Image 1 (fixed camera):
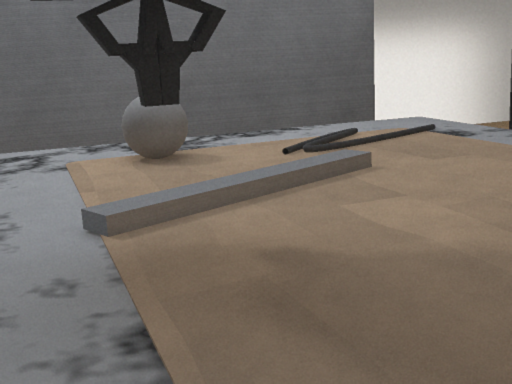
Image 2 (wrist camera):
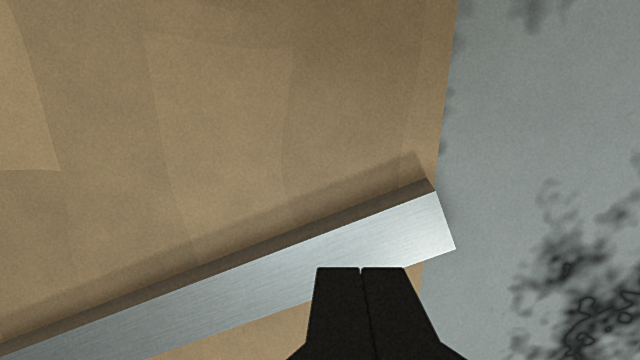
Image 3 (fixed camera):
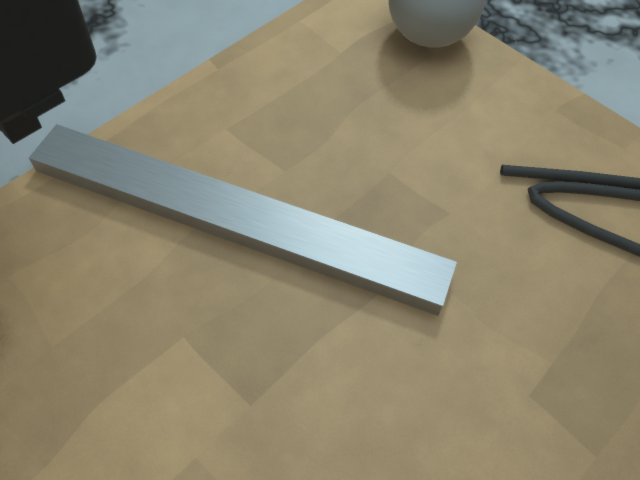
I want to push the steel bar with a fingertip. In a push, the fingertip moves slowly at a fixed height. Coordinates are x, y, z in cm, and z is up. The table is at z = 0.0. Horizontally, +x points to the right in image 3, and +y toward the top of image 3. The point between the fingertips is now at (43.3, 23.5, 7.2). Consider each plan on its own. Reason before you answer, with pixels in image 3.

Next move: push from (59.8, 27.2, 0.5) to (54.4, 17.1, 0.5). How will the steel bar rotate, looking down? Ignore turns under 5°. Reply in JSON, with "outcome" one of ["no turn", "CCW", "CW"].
Center of mass: (235, 214)
Path: (350, 160) to (252, 311)
Looking along the push, its line passes 3.9 cm left of the center of mass.
Pushing on the left turns it clockwise.
Answer: {"outcome": "CW"}

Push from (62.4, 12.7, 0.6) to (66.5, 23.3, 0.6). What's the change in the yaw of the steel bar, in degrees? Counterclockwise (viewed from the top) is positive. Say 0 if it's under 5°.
Center of mass: (235, 214)
Path: (411, 394) to (469, 214)
Looking along the push, its line passes 12.3 cm right of the center of mass.
Pushing on the right turns it counterclockwise.
Answer: 25

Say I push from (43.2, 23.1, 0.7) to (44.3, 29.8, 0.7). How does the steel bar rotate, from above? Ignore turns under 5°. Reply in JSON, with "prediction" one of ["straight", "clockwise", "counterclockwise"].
Center of mass: (235, 214)
Path: (55, 207) to (98, 118)
Looking along the push, its line passes 9.9 cm left of the center of mass.
Pushing on the left turns it clockwise.
Answer: {"prediction": "clockwise"}

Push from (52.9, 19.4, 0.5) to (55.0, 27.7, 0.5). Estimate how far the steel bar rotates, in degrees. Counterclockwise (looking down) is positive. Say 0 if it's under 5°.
Center of mass: (235, 214)
Path: (225, 270) to (271, 151)
Looking along the push, its line passes 0.6 cm right of the center of mass.
Pushing on the right turns it counterclockwise.
Answer: 29
